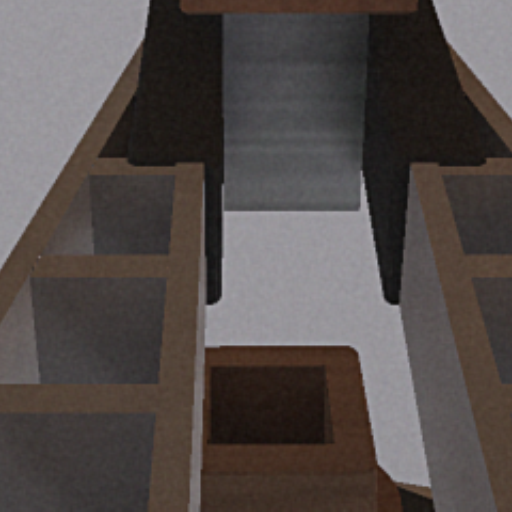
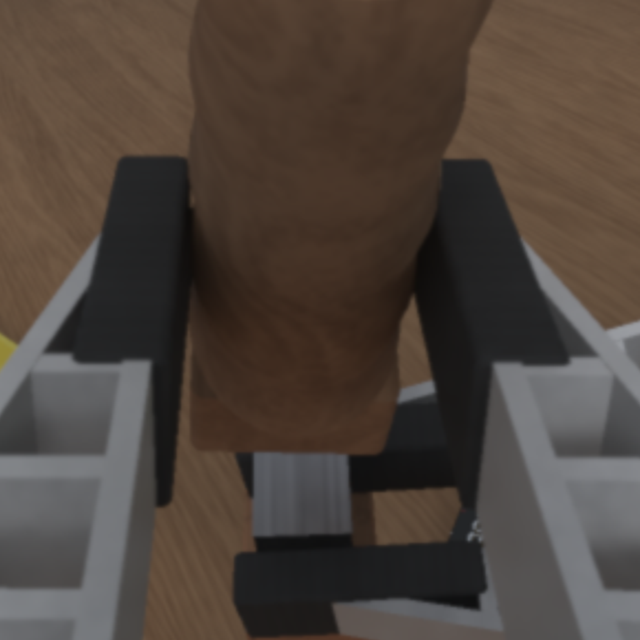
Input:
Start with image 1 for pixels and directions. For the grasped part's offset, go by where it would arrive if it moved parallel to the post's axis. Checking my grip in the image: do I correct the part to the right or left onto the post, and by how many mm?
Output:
Right, 1.6 mm

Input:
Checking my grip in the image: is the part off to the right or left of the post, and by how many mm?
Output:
Left, 1.6 mm

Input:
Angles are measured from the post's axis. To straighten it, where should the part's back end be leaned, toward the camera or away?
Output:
It should be leaned away from the camera.
